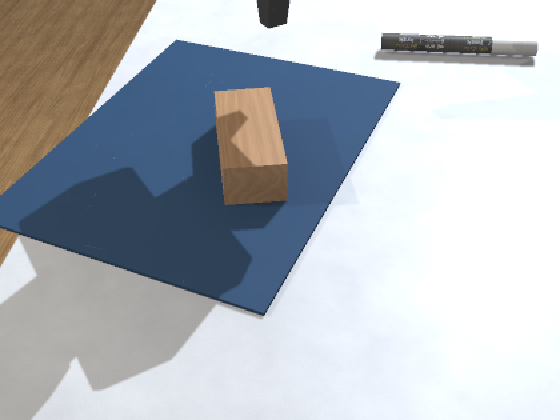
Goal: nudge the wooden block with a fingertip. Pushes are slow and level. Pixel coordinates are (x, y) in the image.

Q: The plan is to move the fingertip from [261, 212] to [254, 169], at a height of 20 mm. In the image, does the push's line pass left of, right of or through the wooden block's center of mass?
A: Through it

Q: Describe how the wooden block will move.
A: It slides along with almost no turn.
